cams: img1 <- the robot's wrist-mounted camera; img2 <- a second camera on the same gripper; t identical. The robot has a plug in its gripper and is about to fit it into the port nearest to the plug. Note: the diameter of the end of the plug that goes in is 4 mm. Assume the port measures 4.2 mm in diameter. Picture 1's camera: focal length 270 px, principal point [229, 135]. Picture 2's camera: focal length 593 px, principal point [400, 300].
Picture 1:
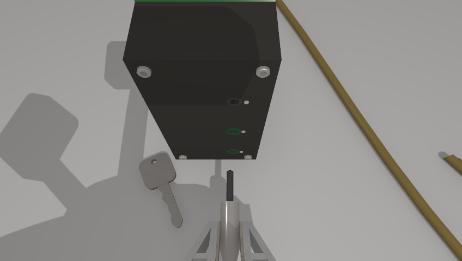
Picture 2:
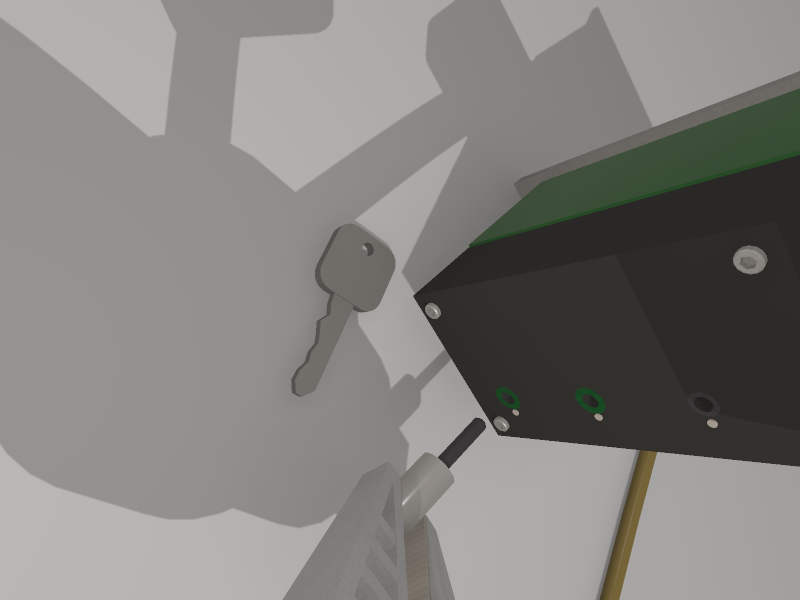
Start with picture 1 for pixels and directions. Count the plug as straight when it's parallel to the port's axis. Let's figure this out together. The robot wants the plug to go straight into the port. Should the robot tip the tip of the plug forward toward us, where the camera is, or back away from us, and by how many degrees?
Back away from us, 3.1 degrees.
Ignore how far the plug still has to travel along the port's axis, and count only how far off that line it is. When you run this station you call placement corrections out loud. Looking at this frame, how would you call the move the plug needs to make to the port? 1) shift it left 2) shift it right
2
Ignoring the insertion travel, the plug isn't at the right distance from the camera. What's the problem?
It's too close to the camera.
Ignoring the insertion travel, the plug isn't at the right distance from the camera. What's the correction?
Move it farther from the camera.
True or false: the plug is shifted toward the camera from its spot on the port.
True
